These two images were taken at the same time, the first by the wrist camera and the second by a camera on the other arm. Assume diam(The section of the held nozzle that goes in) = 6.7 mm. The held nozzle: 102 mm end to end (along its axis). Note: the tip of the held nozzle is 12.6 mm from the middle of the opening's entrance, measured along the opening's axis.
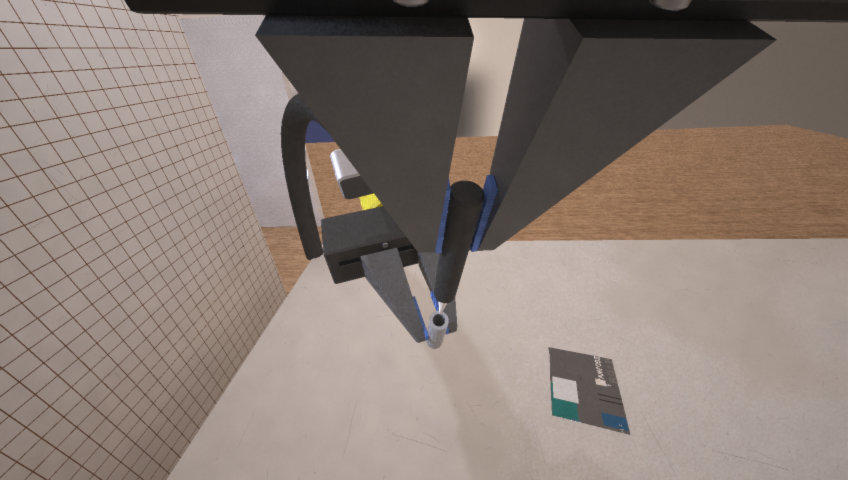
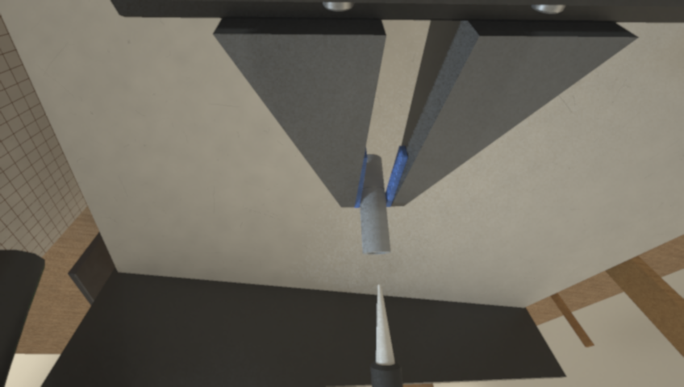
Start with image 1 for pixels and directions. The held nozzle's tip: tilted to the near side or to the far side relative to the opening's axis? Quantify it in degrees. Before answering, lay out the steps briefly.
If it were straight, the held nozzle would be seen about 21° from end-on
It's seen about 21° from end-on
Its tail end leans 21 - 21 = 0°
So: 0°
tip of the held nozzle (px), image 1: [440, 312]
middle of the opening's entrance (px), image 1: [438, 320]
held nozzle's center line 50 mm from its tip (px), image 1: [449, 272]
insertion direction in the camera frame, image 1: [-0.03, 0.56, 0.83]
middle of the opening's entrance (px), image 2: [376, 253]
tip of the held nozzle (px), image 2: [379, 284]
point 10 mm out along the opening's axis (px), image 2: [378, 278]
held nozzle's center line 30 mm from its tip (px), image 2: [386, 372]
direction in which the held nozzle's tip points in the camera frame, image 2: [-0.03, -0.94, 0.35]
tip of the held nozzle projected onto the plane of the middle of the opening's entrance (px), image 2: [376, 253]
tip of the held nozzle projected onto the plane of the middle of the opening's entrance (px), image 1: [438, 320]
